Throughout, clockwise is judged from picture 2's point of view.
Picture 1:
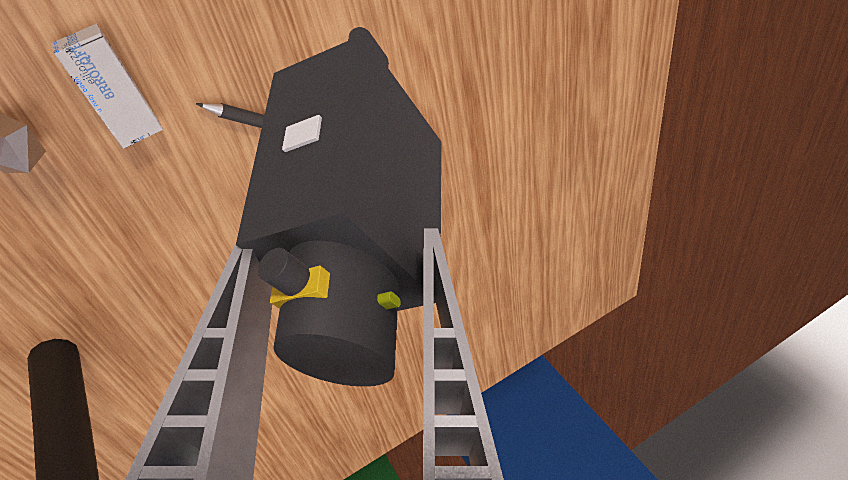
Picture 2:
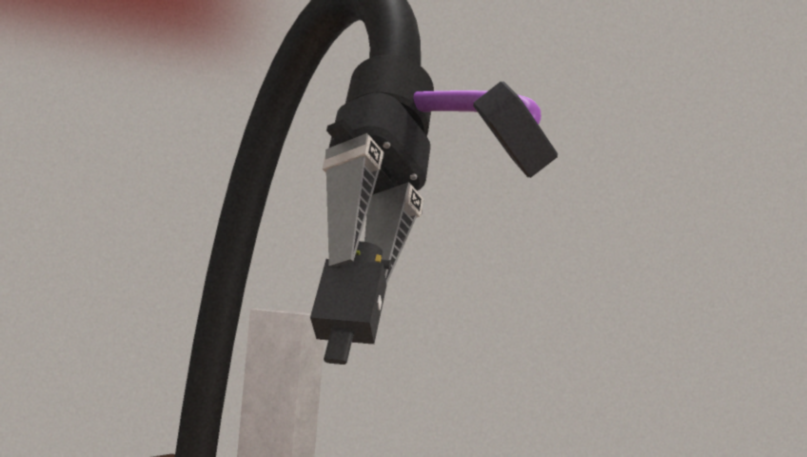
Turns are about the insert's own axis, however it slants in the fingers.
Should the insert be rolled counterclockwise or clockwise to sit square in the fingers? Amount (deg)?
Counterclockwise, 27°

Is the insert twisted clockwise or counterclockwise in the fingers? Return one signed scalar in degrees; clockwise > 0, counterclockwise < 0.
27
